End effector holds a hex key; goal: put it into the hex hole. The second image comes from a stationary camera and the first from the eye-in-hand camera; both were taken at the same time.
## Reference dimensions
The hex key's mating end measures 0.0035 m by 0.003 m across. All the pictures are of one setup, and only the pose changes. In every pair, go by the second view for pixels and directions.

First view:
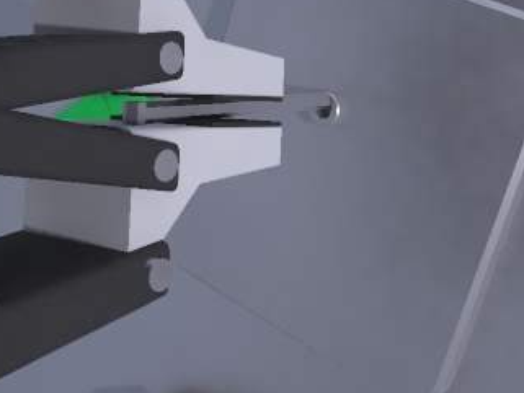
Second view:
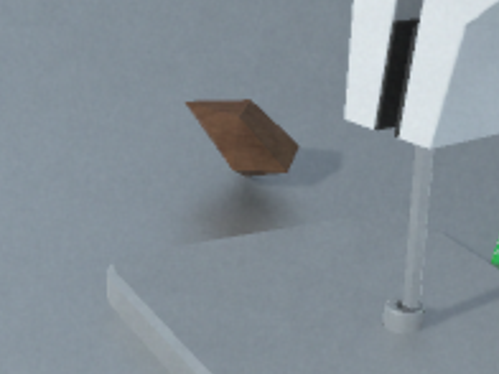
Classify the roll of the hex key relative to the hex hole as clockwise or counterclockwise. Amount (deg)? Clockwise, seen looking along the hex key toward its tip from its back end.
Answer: counterclockwise, 19°
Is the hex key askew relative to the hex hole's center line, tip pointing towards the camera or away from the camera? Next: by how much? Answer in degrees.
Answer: away, 1°
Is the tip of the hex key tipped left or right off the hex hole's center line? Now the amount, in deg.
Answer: right, 2°
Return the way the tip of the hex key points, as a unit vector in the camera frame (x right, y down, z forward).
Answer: [0.00, 0.83, 0.56]

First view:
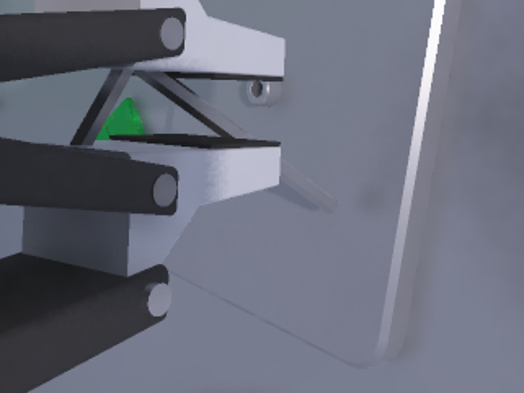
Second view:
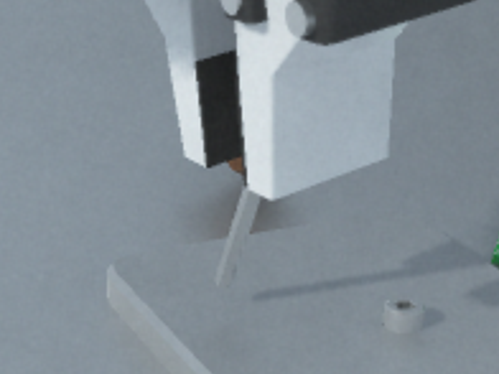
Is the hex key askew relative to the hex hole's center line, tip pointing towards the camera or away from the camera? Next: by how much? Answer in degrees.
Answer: away, 23°
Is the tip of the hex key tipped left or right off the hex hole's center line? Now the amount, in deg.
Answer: left, 13°
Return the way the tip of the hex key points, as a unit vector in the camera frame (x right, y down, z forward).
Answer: [-0.23, 0.53, 0.81]
